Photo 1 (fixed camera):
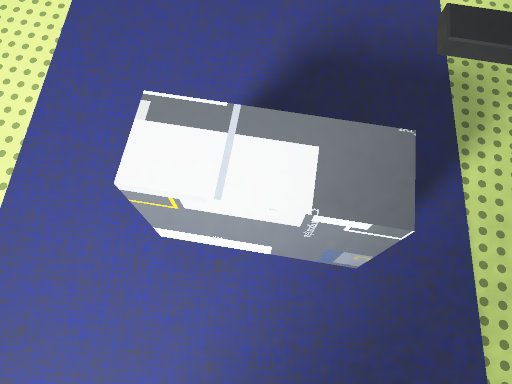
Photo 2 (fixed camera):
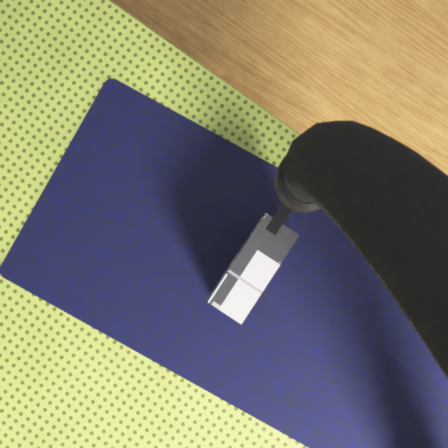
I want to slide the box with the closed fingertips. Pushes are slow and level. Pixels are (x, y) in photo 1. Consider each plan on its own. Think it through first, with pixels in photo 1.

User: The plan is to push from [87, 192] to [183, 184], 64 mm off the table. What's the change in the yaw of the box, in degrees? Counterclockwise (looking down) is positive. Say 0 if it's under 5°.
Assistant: Center of mass: [265, 192]
Looking along the push, its line passes 1 mm right of the center of mass.
That leaves almost no lever to turn it.
Answer: 0

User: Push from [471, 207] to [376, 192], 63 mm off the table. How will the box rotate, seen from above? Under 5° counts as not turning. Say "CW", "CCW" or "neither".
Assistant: Center of mass: [265, 192]
The line of the push goes through the center of mass.
That leaves almost no lever to turn it.
Answer: neither
